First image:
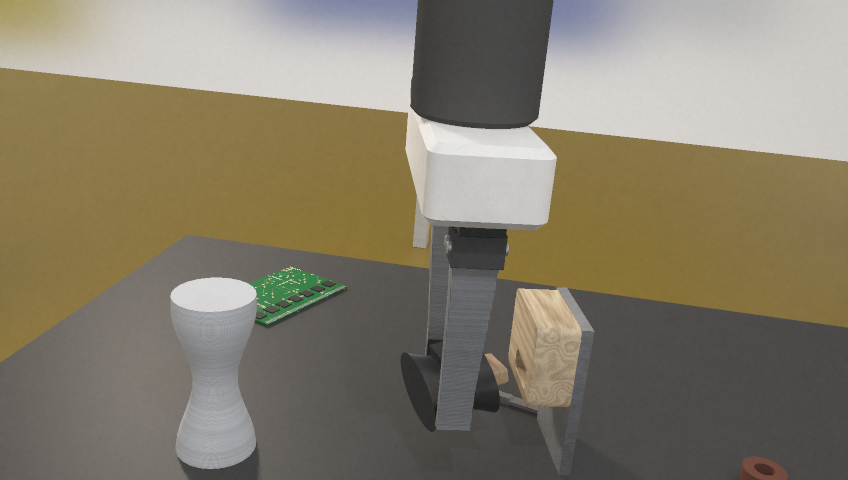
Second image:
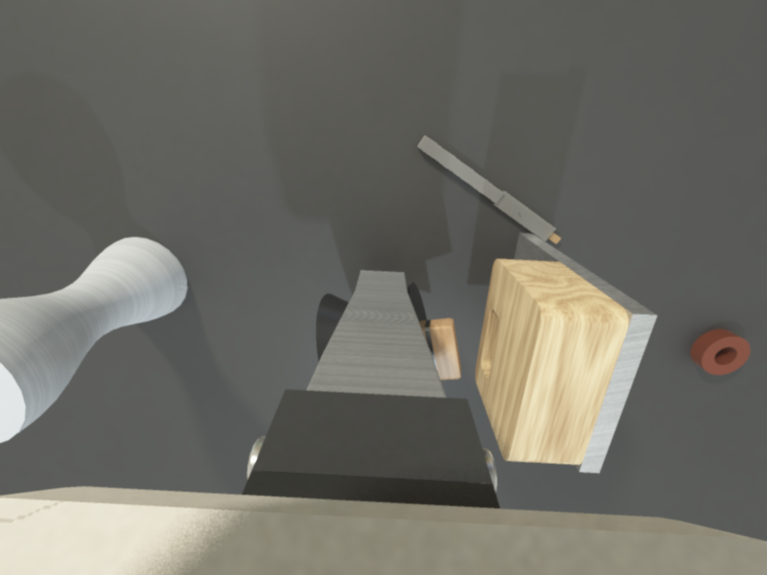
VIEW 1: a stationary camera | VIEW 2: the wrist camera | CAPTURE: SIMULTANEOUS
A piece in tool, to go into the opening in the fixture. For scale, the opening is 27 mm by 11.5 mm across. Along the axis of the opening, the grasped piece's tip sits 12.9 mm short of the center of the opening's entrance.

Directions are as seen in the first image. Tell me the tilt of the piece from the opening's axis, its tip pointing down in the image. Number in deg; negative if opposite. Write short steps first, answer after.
Tip at (499, 367)
50 mm back along its center line: (417, 391)
If it were straight, that would be at (412, 364)
The difference has a component of 26.4 px down in the image
At about 1.81 px/mm, that's 26.4 / 1.81 = 14.6 mm
Its rear end leans asin(14.6 / 50) = 17° that way, so its tip points up in the image
=> -17
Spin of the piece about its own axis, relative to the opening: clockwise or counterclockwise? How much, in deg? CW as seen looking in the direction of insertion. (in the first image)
Counterclockwise, 3°
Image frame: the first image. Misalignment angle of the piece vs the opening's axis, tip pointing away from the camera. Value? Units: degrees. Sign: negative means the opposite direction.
+8
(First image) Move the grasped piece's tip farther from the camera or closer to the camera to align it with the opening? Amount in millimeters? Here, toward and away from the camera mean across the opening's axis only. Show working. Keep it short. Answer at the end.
The first image: tip at (499, 367), opening at (520, 368)
The second image: tip at (457, 348), opening at (489, 343)
Let g be the gap along the axis, d the offset away from the first image's camera, and s the offset downward in the first image
s ≈ -0.4 mm
In the first image it looks 12.0 mm out along the axis: 0.97 g + 0.23 d = 12.0
In the second image it looks 2.5 mm across the axis (down is positive): -1.0 d - 0.02 s = 2.5
Solving: g = 13.0 mm, d = -2.5 mm
=> Farther, 2.5 mm
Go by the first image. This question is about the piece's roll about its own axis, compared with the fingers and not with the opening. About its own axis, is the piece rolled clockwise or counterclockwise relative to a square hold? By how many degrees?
Counterclockwise, 1°
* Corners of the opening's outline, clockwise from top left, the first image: (517, 348), (526, 371), (524, 389), (515, 365)
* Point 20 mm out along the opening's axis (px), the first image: (486, 367)
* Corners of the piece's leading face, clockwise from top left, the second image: (453, 318), (461, 367), (460, 378), (452, 326)
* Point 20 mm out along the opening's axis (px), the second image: (439, 341)
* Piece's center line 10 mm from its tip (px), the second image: (432, 350)
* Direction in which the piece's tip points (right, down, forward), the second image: [0.95, -0.12, -0.28]
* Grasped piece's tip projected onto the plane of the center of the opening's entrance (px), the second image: (489, 349)
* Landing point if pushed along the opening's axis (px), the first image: (521, 367)
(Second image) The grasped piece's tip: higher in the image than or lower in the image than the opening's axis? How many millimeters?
Lower, 2.5 mm
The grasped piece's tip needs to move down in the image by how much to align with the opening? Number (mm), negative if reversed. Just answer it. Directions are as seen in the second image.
-2.5
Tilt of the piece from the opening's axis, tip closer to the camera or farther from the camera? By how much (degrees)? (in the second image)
Closer, 17°
